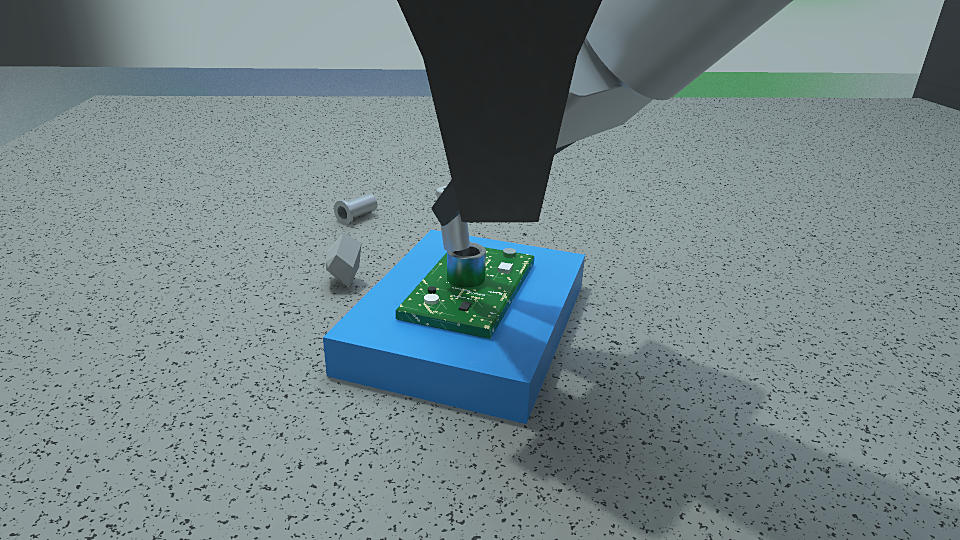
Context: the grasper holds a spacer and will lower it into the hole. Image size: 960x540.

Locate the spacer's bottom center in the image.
(456, 246)
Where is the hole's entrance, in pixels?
(466, 249)
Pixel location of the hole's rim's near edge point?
(466, 255)
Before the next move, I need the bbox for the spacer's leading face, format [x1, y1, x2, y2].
[443, 242, 470, 251]
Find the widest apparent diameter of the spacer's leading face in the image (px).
27
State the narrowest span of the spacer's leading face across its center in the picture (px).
8
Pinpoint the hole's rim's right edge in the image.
(479, 250)
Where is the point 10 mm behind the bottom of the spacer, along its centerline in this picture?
(454, 227)
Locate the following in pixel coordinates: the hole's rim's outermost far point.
(466, 244)
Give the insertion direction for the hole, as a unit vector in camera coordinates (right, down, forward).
[-0.03, 0.89, 0.46]
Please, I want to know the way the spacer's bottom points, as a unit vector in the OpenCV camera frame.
[0.11, 0.93, 0.35]
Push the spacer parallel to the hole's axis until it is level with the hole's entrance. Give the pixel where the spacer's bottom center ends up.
(456, 253)
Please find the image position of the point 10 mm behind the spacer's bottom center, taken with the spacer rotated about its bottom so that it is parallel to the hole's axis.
(457, 228)
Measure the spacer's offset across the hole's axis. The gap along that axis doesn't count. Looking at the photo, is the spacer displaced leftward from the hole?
Yes
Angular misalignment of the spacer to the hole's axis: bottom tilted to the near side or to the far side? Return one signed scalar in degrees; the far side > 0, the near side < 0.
-7
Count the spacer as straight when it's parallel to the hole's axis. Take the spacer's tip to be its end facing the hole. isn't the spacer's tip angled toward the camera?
yes
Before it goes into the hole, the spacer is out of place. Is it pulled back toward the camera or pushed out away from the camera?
Pulled back
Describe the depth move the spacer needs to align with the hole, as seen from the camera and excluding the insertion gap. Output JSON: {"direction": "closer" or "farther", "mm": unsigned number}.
{"direction": "farther", "mm": 5.1}
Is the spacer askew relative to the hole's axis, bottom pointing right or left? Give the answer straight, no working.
Right
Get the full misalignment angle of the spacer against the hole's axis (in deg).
10
